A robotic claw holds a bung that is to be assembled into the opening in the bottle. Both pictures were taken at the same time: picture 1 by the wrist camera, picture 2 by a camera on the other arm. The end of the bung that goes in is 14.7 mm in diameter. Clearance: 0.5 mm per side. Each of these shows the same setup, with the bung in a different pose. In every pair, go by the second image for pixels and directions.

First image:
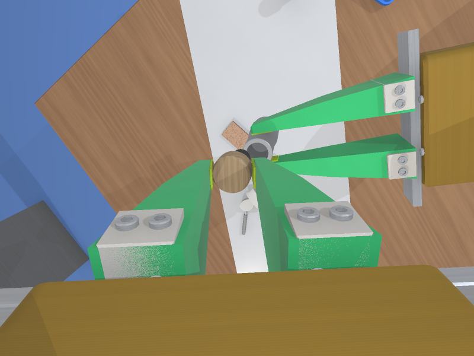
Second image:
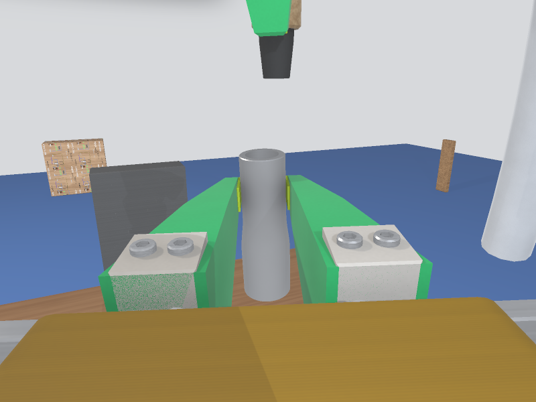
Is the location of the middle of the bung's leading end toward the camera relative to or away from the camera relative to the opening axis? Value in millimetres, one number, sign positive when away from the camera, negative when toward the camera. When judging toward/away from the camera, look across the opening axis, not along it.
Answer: 5.3
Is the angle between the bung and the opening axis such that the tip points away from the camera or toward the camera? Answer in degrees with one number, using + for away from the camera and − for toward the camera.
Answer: -2
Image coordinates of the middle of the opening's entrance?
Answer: [261, 154]
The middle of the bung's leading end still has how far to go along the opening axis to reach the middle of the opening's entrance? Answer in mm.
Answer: 32.5 mm

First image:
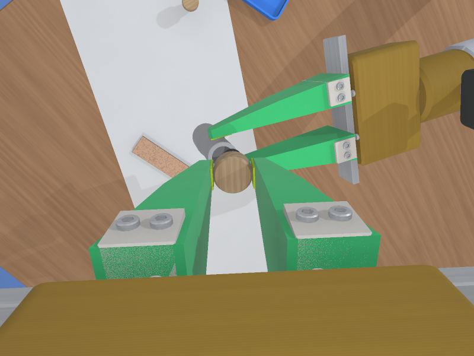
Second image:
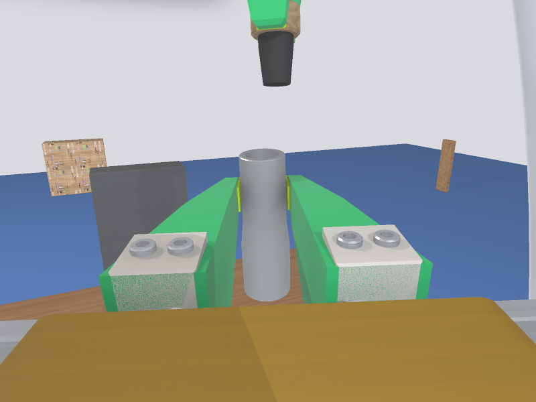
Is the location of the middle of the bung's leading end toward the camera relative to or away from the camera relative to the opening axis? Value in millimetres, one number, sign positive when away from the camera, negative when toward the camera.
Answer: -0.7
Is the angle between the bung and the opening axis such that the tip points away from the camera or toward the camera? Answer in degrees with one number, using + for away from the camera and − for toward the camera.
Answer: -13
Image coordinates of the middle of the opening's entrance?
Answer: [261, 154]
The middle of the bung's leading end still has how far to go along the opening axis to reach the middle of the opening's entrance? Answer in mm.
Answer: 30.3 mm
